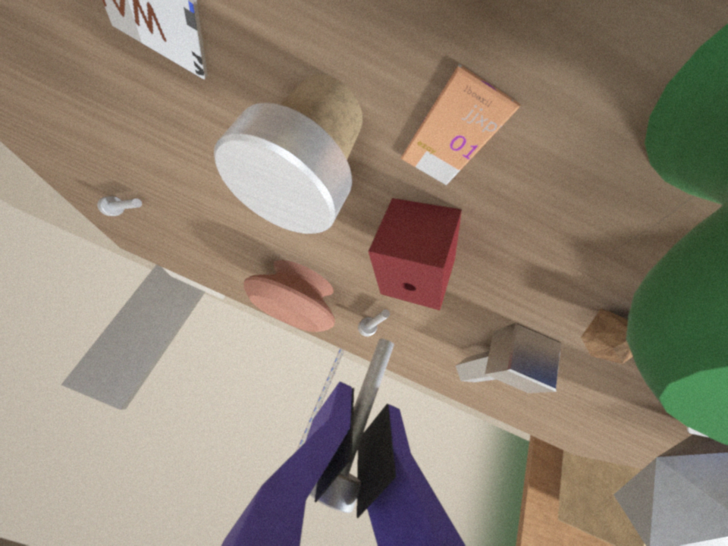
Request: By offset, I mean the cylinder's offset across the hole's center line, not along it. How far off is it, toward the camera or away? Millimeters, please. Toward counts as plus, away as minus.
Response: -2.5 mm
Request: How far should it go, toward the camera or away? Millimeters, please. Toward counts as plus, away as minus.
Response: +2.5 mm
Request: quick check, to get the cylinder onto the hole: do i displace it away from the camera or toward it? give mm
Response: toward the camera, 2.5 mm
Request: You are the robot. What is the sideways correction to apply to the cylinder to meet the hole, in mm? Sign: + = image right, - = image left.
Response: +0.9 mm
